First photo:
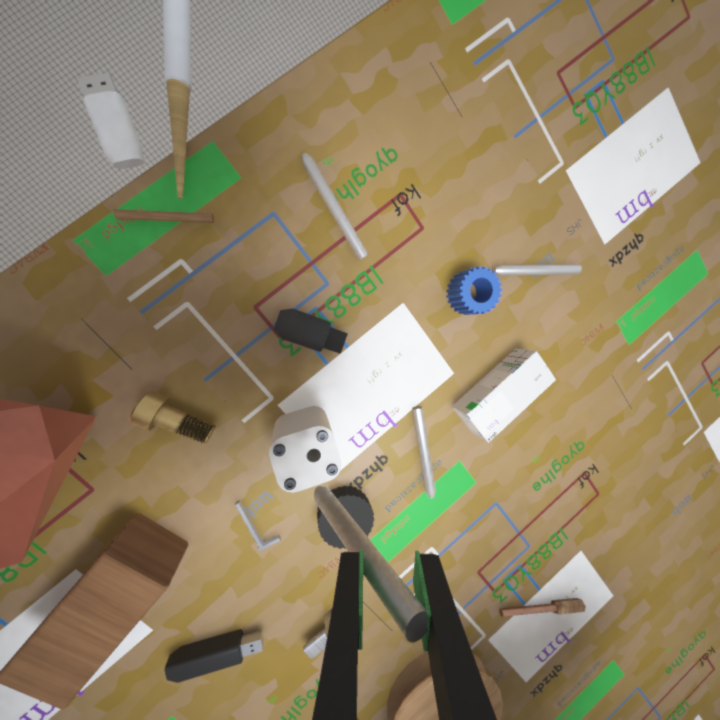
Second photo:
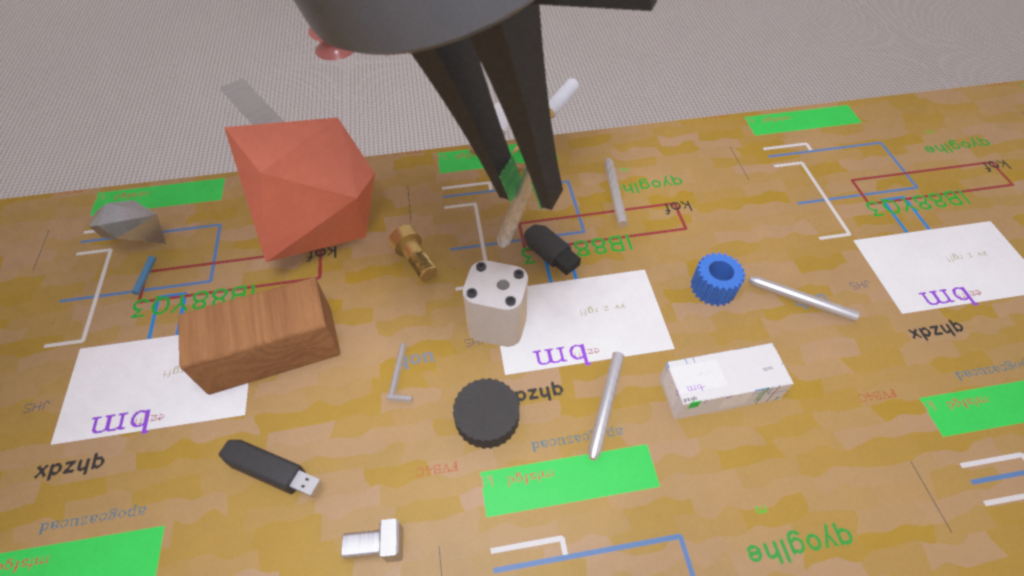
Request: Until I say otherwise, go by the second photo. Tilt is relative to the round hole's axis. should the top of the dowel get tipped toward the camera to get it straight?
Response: no

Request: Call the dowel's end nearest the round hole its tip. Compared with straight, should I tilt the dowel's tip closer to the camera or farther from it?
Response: Closer to the camera.

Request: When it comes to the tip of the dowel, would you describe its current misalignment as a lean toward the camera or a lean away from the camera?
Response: Away

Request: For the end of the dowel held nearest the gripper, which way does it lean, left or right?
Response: right

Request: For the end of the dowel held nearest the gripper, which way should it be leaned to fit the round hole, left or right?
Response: left

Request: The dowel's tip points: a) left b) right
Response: a
